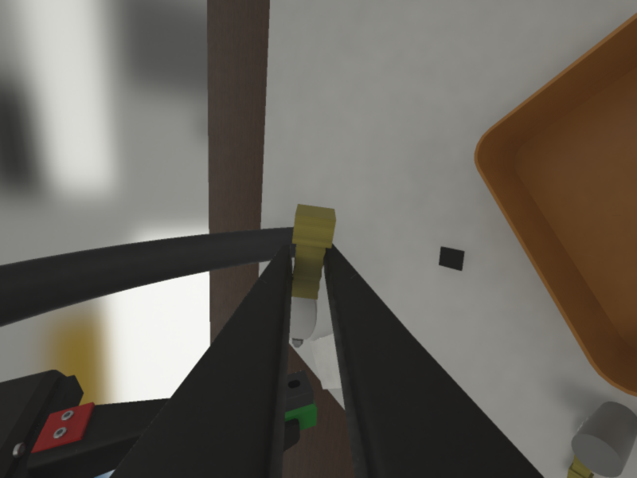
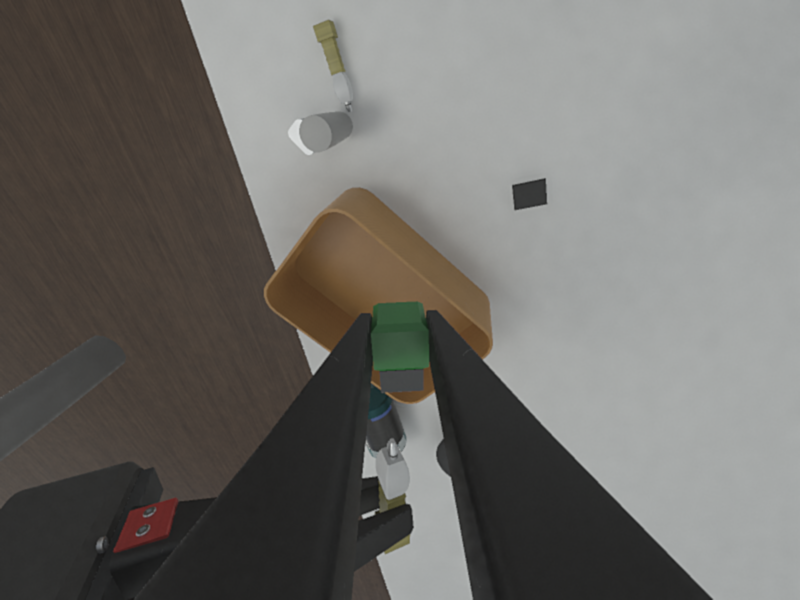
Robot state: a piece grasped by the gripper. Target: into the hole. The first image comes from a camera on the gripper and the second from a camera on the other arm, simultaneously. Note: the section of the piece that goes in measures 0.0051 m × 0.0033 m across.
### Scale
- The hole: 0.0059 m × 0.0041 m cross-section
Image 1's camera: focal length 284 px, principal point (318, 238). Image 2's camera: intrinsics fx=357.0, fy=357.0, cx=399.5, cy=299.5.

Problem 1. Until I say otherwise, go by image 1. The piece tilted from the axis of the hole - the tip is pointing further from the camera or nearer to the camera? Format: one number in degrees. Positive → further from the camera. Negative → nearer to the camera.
1
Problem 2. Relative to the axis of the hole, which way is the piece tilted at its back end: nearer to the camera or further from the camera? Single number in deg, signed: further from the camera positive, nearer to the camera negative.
-1
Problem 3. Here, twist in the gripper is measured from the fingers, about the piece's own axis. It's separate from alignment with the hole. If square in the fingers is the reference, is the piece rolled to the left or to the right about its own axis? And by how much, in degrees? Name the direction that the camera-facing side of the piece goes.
left, 3°
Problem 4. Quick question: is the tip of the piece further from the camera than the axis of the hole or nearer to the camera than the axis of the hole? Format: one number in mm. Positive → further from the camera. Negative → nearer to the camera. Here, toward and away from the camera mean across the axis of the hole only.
-4.2
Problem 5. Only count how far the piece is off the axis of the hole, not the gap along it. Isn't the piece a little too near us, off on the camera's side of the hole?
Yes
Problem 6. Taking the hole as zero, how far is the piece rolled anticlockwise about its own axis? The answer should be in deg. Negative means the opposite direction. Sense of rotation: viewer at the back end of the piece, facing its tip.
-21
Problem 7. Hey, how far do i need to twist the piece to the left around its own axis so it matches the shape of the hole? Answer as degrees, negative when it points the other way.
-21
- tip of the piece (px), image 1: (296, 346)
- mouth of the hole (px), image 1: (294, 383)
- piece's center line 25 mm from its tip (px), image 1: (303, 297)
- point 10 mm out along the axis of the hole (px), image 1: (294, 368)
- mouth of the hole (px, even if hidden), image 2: (401, 377)
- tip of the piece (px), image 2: (392, 440)
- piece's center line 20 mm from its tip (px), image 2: (392, 476)
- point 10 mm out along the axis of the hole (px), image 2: (402, 401)
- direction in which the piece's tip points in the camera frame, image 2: [0.01, -0.87, -0.49]
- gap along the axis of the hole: 27.0 mm
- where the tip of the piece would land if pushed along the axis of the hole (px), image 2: (388, 379)
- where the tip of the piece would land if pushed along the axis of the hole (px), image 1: (296, 391)
